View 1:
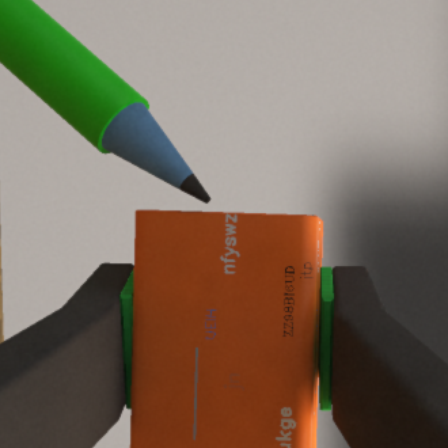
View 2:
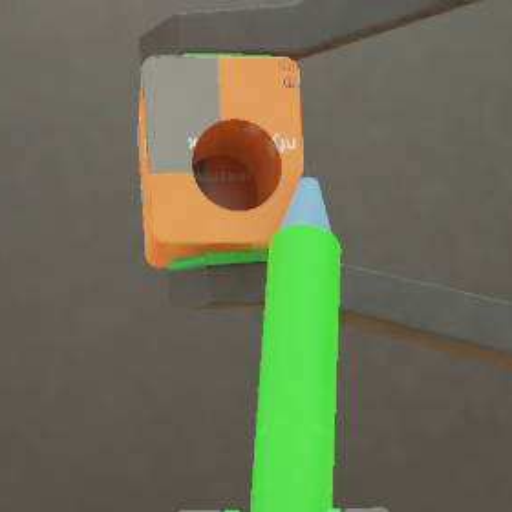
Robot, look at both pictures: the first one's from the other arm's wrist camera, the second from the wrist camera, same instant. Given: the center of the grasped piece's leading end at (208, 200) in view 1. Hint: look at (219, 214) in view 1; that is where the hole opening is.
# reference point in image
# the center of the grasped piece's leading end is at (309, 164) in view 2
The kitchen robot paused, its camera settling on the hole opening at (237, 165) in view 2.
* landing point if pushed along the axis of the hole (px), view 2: (308, 165)
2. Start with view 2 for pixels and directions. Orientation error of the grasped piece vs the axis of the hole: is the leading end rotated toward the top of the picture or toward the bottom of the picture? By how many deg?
up, 51 degrees
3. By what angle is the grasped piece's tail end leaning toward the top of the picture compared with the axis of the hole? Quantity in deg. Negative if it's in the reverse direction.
-51
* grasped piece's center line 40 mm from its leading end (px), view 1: (28, 42)
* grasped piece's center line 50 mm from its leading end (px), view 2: (296, 415)
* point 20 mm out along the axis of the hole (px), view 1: (223, 93)
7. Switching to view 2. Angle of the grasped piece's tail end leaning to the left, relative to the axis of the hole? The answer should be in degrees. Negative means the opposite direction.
+8
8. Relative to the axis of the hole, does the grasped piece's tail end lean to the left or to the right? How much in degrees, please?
left, 8 degrees
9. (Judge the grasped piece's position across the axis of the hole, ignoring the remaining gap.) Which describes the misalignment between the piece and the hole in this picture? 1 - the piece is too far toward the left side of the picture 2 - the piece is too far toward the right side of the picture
2
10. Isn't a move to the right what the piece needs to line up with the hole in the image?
No
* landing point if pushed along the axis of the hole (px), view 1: (208, 211)
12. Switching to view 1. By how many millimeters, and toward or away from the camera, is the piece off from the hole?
11.3 mm toward the camera.
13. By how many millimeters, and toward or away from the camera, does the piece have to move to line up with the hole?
11.3 mm away from the camera.
